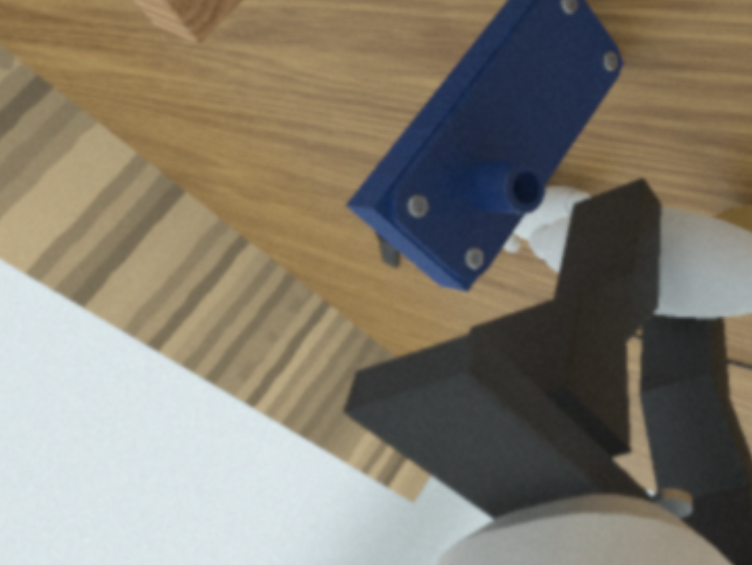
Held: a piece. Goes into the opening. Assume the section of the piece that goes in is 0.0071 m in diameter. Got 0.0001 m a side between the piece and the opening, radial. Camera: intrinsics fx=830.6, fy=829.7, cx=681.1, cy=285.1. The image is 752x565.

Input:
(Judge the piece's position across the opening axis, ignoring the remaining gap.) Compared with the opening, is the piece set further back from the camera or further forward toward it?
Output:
Further forward
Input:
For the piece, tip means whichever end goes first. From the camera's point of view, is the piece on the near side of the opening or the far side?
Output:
The near side.
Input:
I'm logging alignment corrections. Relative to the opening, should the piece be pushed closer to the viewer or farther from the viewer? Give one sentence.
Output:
It should be pushed farther from the viewer.
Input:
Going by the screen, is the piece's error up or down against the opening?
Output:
The error is down on the screen.
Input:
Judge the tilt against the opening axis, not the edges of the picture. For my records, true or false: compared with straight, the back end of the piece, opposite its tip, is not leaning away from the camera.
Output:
False
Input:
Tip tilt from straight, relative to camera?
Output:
2° toward the camera.
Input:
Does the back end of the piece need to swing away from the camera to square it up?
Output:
No
